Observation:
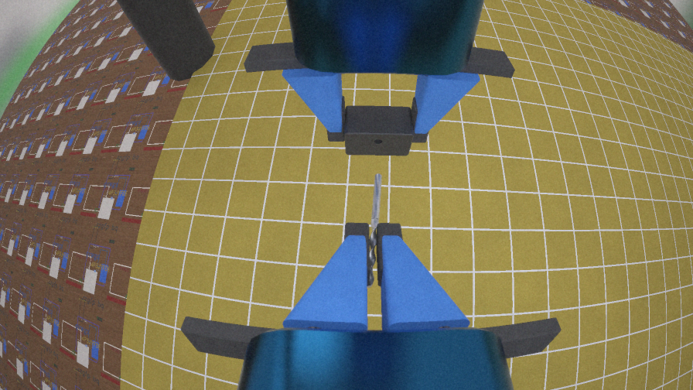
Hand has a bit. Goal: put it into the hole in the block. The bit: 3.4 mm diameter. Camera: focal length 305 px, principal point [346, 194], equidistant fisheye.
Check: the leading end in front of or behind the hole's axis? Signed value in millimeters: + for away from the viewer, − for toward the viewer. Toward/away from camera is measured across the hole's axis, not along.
-6.1
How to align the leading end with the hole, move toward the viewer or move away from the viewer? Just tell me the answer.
away
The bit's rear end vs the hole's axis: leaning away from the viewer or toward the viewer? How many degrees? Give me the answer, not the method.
toward, 10.4°
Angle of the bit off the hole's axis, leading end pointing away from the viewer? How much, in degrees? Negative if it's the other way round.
10.4
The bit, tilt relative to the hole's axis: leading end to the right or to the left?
right
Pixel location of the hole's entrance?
[378, 141]
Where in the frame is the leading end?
[378, 175]
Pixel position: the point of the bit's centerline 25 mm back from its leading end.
[375, 221]
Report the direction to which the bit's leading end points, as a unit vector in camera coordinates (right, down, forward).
[0.12, -0.83, 0.55]
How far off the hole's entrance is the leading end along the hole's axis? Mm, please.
23.2 mm
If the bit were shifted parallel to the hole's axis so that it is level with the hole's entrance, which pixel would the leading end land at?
[377, 135]
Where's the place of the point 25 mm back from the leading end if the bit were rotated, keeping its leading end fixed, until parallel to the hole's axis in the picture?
[379, 225]
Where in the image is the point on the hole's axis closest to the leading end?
[379, 181]
